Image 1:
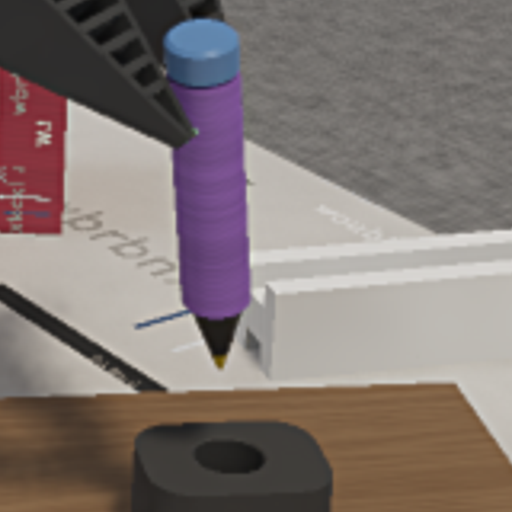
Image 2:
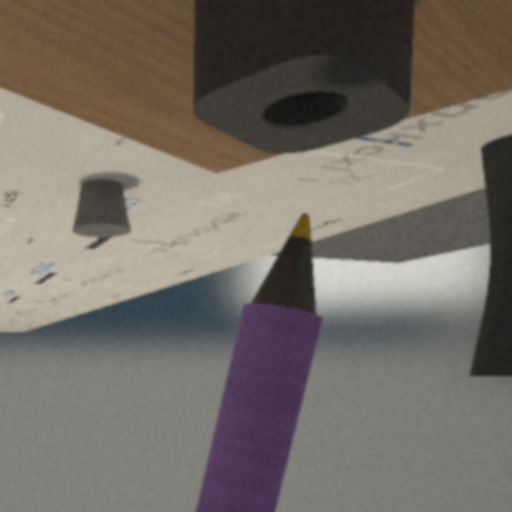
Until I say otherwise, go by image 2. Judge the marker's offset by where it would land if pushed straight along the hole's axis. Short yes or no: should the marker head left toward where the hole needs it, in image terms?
Yes
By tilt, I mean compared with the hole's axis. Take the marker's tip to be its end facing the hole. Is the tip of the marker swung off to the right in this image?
Yes.
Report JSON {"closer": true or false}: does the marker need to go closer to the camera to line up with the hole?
{"closer": false}
